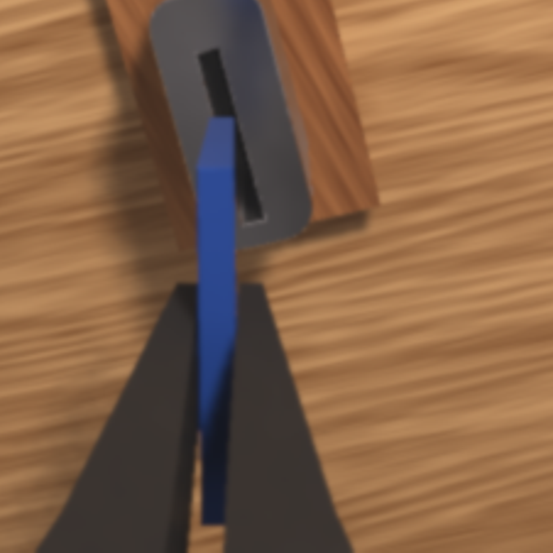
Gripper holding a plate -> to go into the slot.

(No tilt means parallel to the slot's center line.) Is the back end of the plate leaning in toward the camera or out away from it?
toward
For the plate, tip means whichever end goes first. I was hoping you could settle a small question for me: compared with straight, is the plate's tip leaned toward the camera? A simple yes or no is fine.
No
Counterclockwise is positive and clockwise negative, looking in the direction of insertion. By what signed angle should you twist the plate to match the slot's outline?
+13°
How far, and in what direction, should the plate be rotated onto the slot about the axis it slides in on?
13 degrees counterclockwise
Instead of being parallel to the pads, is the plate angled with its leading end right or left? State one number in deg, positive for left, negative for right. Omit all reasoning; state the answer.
2
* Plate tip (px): (223, 228)
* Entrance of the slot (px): (231, 138)
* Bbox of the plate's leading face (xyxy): [209, 117, 236, 341]
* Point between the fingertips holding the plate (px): (221, 325)
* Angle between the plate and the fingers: 17 degrees
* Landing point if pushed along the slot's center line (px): (230, 137)
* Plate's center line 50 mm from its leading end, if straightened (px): (210, 382)
